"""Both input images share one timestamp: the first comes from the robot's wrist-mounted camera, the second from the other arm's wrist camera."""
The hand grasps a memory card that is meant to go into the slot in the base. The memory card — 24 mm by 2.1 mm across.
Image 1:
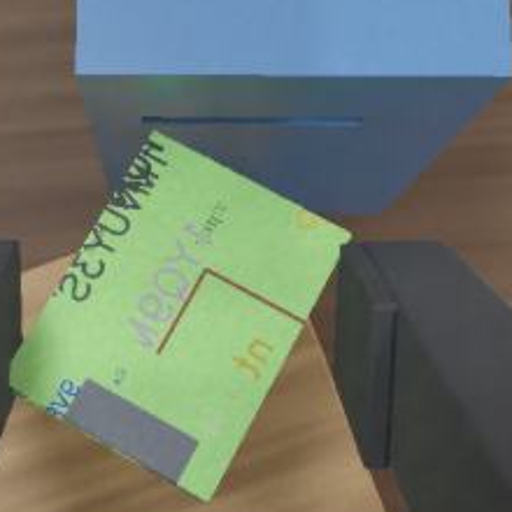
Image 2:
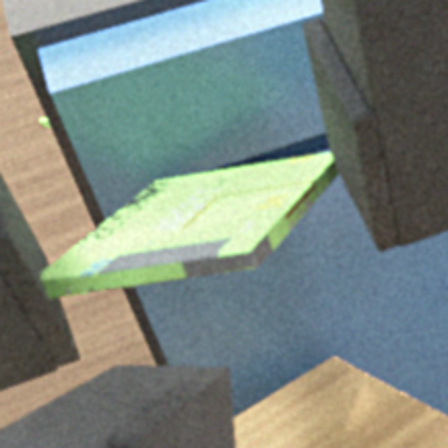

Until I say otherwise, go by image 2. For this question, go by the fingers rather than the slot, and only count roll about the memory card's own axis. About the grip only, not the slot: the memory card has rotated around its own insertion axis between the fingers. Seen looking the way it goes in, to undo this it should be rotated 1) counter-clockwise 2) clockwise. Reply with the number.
1
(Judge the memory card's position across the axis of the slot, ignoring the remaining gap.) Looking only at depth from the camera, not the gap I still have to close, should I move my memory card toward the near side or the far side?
Toward the far side.
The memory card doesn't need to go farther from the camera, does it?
Yes, it does.
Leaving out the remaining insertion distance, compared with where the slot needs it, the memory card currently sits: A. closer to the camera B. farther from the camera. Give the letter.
A
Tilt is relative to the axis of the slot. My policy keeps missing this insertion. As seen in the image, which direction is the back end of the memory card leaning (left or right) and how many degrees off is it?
Left, 26 degrees
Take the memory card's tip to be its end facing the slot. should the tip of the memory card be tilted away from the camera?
no
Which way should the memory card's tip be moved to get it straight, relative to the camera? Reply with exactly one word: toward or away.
toward
